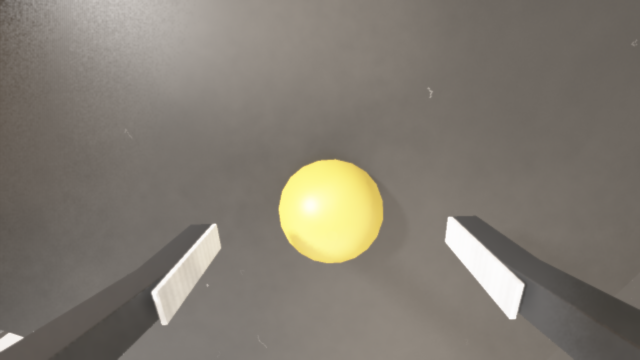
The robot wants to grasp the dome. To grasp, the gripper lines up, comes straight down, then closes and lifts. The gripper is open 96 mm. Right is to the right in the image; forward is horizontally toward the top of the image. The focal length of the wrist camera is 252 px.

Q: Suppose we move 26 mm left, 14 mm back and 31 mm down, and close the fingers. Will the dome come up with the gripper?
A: No

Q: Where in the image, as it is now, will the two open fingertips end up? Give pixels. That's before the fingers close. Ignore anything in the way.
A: (198, 228) and (368, 223)

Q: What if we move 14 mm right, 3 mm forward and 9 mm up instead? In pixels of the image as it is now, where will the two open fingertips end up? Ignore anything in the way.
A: (245, 241) and (497, 234)

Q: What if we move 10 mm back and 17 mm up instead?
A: (204, 282) and (463, 276)
